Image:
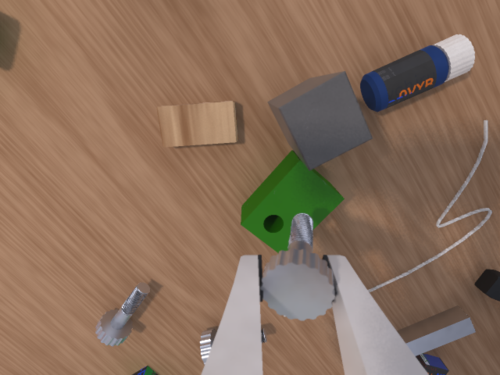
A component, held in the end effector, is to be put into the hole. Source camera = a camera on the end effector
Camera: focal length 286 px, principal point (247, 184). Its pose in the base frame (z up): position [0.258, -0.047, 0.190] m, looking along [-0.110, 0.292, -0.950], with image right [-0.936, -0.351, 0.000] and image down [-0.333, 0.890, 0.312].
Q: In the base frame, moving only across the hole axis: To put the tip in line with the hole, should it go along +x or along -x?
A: +x
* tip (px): (302, 221)

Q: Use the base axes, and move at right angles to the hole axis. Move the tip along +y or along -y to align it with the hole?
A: +y
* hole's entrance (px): (273, 223)
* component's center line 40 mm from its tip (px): (297, 279)

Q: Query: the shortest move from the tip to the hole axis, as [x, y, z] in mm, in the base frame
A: [5.6, 16.7, 0.0]

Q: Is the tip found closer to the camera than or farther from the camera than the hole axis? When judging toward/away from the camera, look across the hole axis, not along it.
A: closer

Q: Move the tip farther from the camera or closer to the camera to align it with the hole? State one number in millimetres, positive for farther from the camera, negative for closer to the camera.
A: 9.8

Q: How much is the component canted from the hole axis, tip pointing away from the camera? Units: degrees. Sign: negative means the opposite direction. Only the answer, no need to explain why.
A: -1

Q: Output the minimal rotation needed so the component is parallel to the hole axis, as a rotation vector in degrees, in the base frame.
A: [9, -10, 0]

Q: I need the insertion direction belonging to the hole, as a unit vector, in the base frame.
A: [0.00, 0.00, -1.00]

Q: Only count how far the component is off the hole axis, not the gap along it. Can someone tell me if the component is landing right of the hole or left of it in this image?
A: It's landing right of it.

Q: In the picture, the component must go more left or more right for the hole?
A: More left
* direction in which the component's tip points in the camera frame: [0.21, -0.38, 0.90]
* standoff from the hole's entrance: 26.0 mm

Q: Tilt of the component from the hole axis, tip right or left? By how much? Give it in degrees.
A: right, 13 degrees
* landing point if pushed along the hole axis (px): (294, 201)
